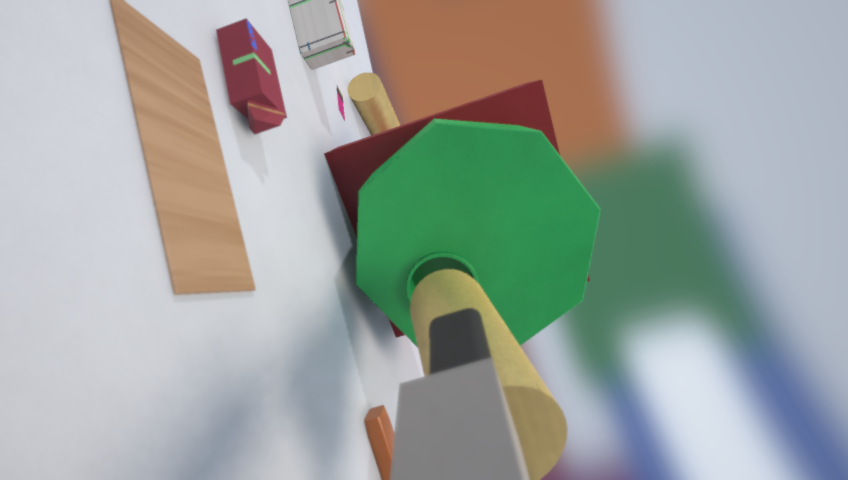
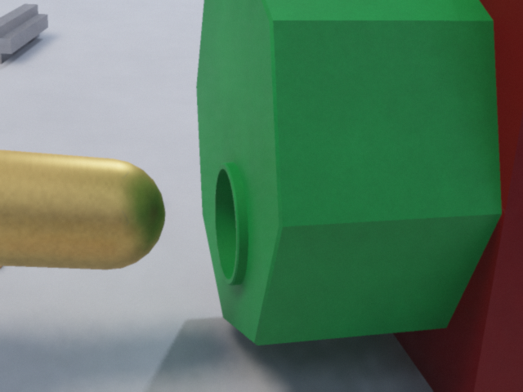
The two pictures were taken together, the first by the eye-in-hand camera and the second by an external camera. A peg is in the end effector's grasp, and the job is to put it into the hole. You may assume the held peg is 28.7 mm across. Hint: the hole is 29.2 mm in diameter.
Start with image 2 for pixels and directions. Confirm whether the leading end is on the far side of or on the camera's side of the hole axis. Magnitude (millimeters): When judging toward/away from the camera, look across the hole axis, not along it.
4 mm to the far side

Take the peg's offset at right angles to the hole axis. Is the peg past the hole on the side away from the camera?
Yes

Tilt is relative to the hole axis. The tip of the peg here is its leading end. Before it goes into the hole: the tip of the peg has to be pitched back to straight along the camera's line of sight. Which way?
Toward the lens

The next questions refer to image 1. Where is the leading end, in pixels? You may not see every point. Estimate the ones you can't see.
[442, 292]

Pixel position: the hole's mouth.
[442, 288]

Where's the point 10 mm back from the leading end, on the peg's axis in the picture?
[446, 303]

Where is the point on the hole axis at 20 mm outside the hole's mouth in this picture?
[444, 308]

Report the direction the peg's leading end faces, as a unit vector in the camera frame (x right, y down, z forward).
[-0.14, -0.27, 0.95]

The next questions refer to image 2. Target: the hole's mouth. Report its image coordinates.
[224, 224]

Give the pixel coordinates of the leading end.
[163, 217]

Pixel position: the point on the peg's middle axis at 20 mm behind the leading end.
[85, 212]

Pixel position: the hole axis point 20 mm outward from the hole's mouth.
[148, 228]

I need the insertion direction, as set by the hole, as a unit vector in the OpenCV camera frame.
[0.97, -0.05, 0.23]

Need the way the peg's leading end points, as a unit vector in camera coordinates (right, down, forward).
[0.95, 0.07, 0.30]

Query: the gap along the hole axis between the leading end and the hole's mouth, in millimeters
16

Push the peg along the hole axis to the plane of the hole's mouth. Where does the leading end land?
[221, 214]

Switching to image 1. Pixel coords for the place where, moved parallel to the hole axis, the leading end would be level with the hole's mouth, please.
[441, 278]
